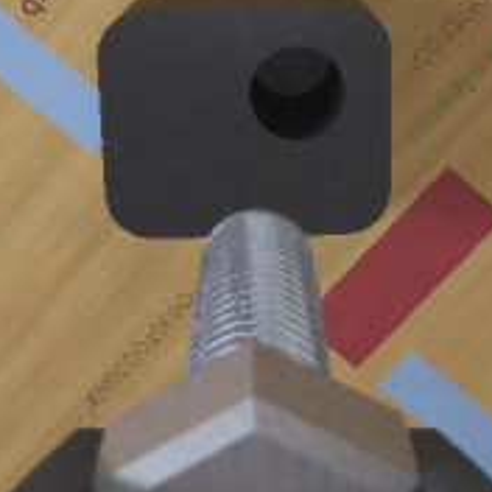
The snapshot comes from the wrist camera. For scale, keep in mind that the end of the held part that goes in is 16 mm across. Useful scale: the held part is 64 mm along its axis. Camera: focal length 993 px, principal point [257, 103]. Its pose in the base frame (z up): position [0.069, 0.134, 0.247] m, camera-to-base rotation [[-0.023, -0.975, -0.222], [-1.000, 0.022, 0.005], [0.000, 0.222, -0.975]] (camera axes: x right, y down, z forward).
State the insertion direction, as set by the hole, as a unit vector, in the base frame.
[0.00, 0.00, -1.00]

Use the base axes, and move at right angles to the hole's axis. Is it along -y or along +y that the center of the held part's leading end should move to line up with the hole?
-y

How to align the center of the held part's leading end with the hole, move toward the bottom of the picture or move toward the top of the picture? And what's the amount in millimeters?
up, 14 mm

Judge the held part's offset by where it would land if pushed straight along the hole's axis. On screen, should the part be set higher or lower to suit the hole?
higher

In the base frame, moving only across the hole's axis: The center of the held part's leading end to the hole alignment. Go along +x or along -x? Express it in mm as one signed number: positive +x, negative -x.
14

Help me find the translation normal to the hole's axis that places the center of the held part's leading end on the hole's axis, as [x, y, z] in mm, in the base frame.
[14.1, -7.4, 0.0]

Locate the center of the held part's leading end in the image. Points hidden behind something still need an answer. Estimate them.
[257, 261]

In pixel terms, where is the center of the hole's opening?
[297, 93]

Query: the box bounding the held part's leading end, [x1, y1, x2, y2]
[205, 211, 309, 309]

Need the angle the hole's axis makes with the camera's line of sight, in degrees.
12°

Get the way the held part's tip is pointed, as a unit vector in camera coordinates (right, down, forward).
[0.00, -0.22, 0.98]

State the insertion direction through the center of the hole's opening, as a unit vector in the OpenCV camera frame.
[0.00, -0.22, 0.98]

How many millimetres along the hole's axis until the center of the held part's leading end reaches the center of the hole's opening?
Hard to tell from nearly end-on: probably 28 to 46 mm. A side view would help.

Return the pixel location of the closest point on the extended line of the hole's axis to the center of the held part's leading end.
[309, 162]

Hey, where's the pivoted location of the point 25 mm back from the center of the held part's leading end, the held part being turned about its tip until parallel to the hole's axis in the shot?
[257, 344]

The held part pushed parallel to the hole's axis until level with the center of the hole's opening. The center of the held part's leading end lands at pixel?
[257, 170]
